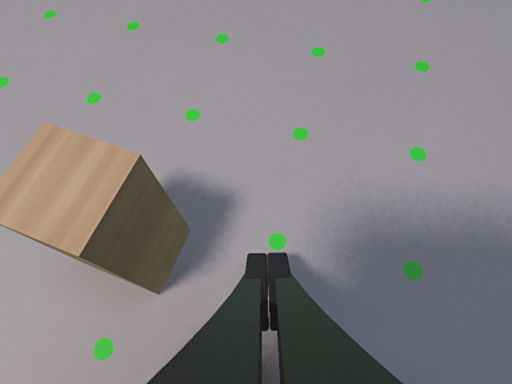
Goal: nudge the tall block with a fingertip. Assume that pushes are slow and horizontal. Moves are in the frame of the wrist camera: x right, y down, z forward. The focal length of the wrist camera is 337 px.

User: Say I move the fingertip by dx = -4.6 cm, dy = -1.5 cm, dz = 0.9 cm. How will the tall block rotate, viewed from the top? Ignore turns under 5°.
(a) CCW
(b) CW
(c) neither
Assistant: a

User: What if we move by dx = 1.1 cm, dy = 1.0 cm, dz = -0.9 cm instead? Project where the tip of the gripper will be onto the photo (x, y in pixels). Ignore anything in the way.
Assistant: (298, 299)
